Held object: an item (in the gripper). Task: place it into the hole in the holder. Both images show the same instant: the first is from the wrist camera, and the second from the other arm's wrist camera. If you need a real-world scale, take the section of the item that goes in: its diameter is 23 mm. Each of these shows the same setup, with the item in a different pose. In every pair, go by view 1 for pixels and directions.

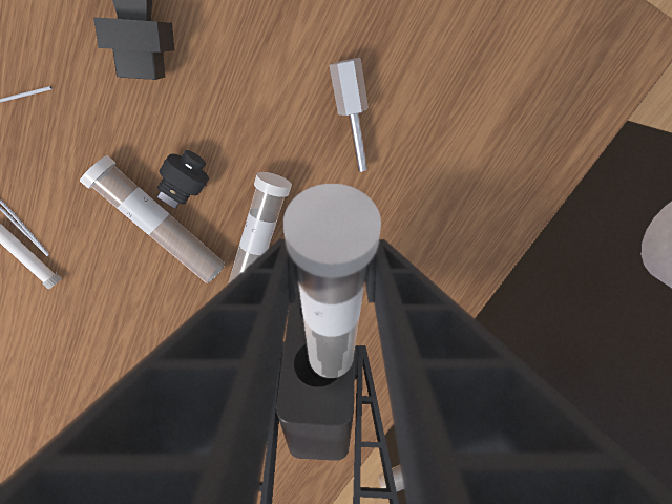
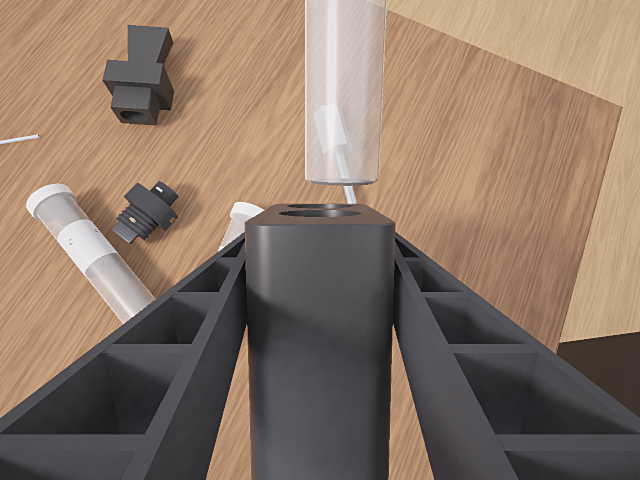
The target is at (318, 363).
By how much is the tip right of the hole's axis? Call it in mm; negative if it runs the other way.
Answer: +6.8

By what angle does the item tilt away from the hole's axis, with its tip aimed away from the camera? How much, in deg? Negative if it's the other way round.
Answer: +5.8

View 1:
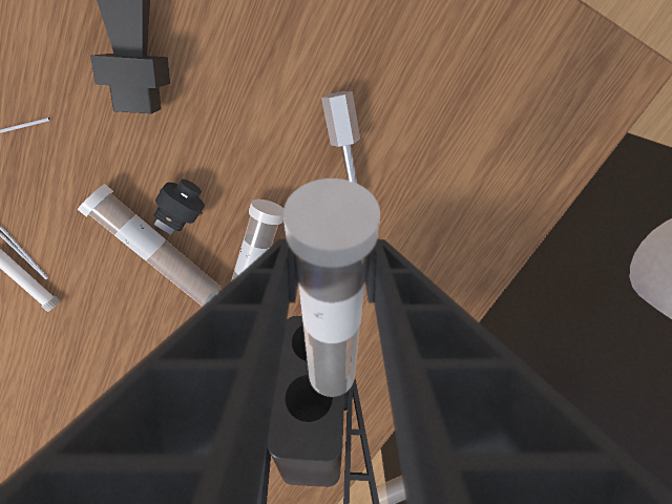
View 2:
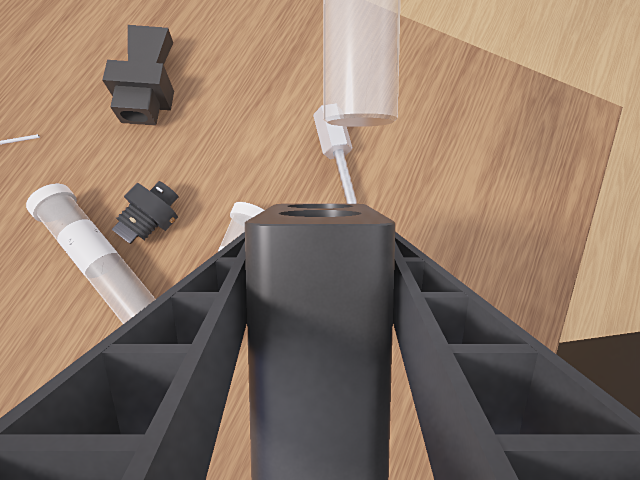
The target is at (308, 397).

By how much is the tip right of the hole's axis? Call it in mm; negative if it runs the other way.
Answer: +12.8

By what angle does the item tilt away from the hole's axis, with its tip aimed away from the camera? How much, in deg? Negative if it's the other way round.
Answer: -0.5
